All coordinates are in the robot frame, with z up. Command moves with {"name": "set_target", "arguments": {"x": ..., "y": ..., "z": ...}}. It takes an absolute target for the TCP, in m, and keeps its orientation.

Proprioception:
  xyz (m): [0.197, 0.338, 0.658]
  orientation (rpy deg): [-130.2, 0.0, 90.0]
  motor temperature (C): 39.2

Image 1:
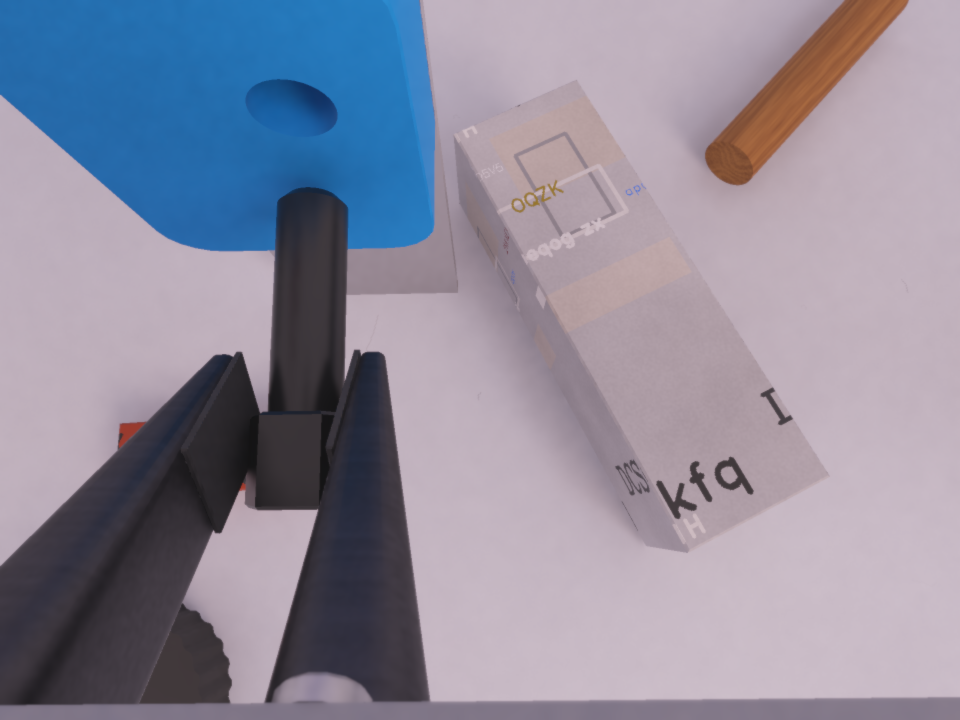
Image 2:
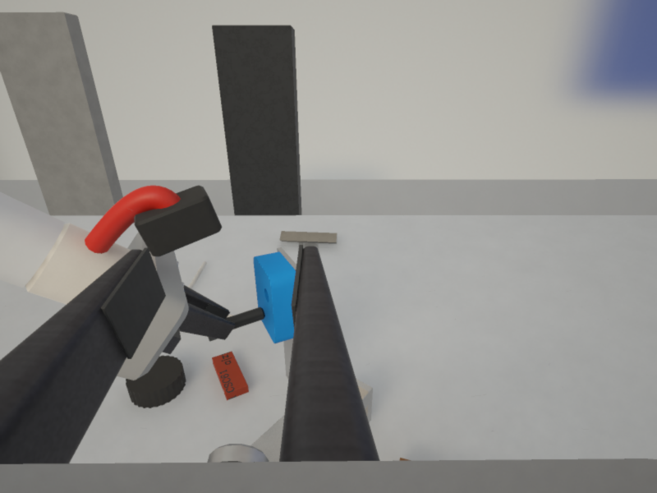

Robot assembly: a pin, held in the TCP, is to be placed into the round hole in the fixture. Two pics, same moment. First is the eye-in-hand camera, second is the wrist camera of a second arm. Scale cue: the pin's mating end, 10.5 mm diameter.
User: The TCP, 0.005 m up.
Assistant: {"name": "set_target", "arguments": {"x": 0.197, "y": 0.338, "z": 0.663}}
